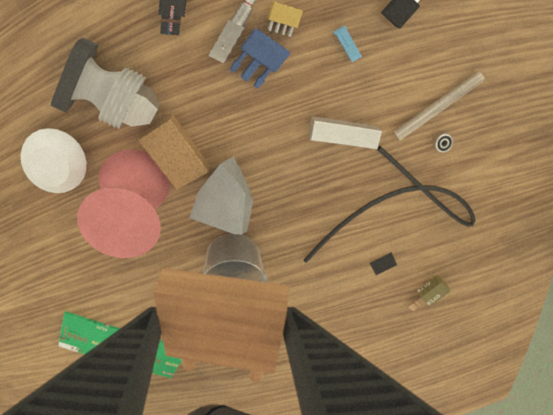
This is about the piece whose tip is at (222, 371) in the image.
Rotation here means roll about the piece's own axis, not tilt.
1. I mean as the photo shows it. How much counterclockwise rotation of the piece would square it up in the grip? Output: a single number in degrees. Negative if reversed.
11
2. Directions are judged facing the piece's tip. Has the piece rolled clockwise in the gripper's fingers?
No
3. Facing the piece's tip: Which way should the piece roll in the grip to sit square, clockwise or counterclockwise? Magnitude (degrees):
11 degrees clockwise
